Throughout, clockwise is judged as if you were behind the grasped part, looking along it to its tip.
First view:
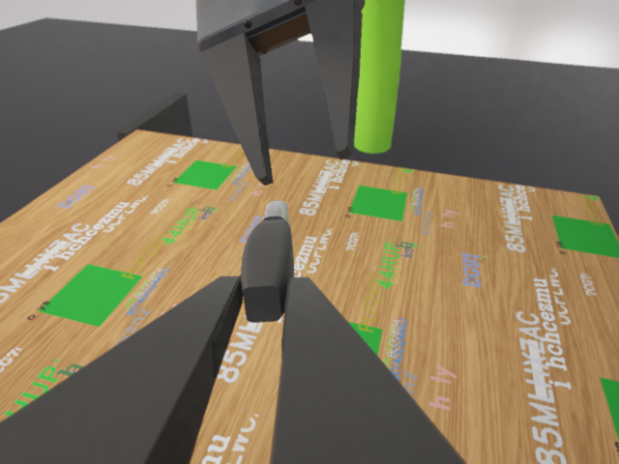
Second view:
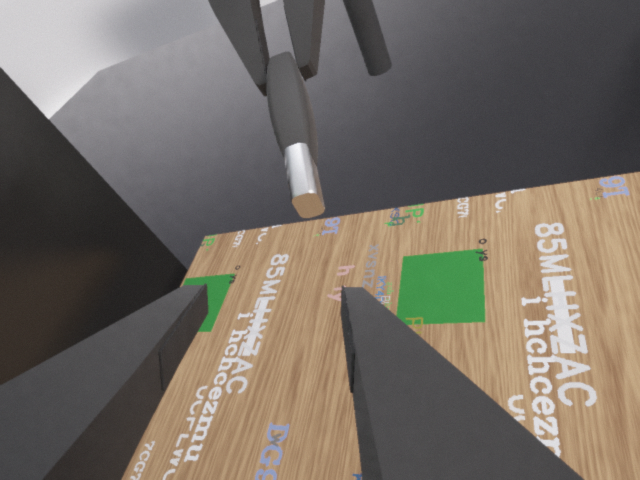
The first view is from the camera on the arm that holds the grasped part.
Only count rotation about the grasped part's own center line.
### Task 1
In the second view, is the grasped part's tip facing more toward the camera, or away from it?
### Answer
toward
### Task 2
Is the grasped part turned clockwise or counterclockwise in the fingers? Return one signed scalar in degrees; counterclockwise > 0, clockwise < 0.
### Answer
5
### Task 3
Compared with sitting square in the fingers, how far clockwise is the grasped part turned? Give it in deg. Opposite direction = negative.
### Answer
-5
